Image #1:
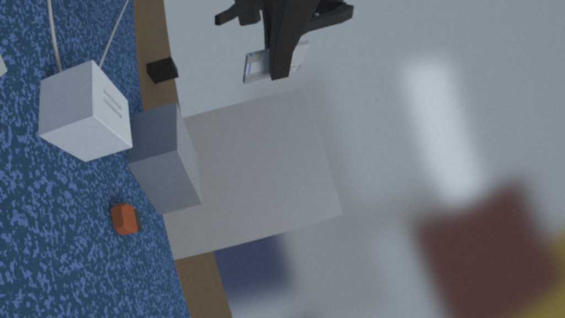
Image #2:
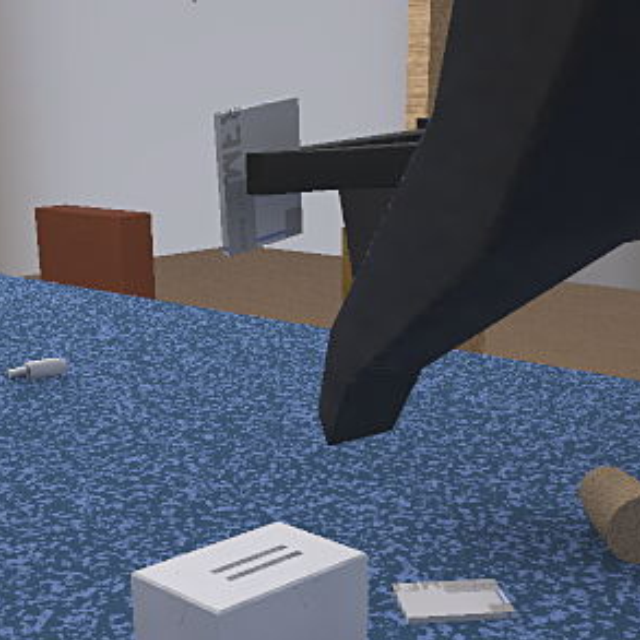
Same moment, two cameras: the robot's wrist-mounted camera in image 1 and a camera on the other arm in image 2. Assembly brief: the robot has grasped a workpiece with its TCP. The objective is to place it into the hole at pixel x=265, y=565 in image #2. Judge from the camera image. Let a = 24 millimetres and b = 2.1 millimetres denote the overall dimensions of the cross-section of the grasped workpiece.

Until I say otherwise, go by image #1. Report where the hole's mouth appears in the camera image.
(112, 99)
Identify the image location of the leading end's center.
(244, 69)
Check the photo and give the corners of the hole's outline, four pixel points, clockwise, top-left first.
(102, 87), (120, 106), (121, 110), (103, 91)
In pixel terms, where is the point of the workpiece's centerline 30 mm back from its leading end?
(300, 56)
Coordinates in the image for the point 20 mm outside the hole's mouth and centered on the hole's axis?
(144, 89)
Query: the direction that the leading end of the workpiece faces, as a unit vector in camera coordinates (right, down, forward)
[-0.91, 0.31, -0.27]
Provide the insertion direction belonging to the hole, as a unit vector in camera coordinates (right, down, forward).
[-0.96, 0.25, -0.11]
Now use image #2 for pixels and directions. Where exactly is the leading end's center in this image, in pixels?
(263, 244)
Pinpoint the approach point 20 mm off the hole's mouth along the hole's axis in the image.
(263, 488)
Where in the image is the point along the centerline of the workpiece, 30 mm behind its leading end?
(257, 113)
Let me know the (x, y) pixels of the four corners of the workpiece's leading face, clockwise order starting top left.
(223, 255), (296, 231), (302, 233), (229, 257)
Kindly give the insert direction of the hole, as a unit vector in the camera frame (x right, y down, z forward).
[0.01, 0.93, 0.36]
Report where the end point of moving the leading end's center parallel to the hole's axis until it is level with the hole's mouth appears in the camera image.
(269, 535)
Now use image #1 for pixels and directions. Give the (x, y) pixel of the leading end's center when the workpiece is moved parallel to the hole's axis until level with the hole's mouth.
(102, 110)
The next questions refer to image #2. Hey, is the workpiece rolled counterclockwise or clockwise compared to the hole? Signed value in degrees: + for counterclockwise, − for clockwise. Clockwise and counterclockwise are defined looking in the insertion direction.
0
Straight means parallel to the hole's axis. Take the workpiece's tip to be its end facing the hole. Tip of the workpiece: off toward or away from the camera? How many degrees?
Away, 10°
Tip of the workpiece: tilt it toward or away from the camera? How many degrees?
Toward, 10°
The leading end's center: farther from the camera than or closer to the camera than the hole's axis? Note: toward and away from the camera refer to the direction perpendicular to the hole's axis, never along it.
farther
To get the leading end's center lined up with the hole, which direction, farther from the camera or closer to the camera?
closer
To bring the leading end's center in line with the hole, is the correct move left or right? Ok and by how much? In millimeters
left, 1.3 mm
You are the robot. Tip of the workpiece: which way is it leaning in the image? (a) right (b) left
a
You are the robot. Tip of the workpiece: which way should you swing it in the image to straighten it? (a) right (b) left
b
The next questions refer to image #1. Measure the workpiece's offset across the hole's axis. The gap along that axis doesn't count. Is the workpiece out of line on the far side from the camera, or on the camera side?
On the camera side, 19.4 mm.
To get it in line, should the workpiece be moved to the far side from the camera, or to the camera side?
To the far side from the camera, 19.4 mm.
